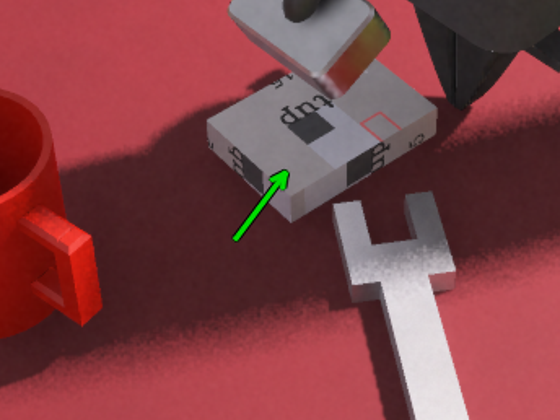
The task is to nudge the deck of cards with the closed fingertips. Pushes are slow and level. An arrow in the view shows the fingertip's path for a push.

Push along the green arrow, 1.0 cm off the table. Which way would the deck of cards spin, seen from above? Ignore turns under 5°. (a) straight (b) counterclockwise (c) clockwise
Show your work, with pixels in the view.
The push goes from (235, 238) to (285, 173).
In the view, it goes mostly up.
The center of mass is at (322, 127).
The push's line passes through the center of mass.
Pushing up, through the center of mass, slides it with almost no turn.
Answer: a
